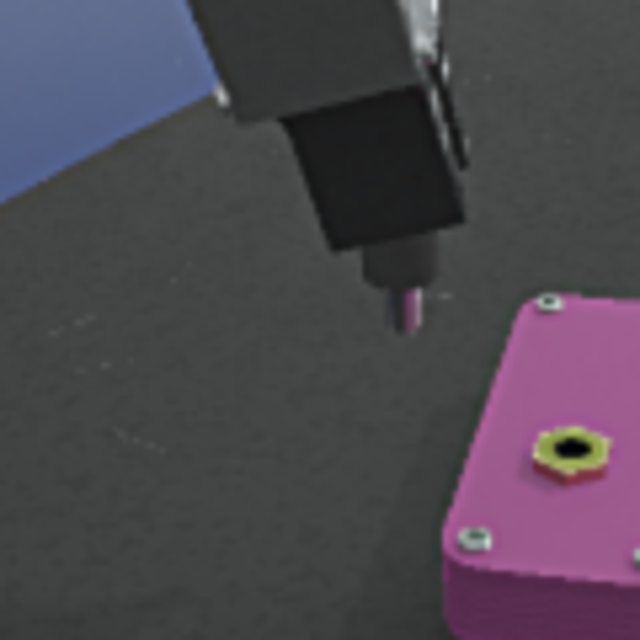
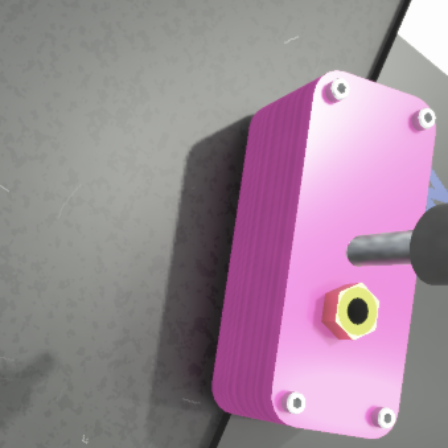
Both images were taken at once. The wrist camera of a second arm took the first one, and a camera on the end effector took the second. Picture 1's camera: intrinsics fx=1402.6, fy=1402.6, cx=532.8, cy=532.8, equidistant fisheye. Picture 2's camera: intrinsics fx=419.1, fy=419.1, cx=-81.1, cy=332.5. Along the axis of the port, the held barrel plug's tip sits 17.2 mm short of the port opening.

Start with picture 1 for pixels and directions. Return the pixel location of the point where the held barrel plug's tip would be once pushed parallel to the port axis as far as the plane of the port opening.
(409, 416)

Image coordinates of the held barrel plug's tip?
(404, 327)

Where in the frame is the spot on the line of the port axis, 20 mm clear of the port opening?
(574, 342)

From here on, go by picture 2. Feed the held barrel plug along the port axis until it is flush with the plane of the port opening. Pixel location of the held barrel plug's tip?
(259, 266)

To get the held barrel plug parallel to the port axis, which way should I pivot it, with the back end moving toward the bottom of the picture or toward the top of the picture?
up

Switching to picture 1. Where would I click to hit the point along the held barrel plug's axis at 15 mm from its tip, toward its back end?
(400, 248)

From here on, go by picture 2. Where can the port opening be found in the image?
(357, 311)

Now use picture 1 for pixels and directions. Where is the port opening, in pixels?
(572, 448)

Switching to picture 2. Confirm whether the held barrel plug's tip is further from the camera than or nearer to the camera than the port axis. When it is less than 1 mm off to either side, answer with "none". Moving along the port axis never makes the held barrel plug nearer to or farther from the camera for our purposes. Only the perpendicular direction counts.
nearer

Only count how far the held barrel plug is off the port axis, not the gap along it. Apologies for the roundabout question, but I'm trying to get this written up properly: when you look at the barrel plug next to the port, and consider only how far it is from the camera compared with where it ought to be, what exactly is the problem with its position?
It's too close to the camera

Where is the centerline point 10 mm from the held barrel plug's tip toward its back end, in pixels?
(431, 245)

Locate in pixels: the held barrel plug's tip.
(354, 251)

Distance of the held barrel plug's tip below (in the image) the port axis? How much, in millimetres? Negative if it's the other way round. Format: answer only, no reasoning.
-12.0

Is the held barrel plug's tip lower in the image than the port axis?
no
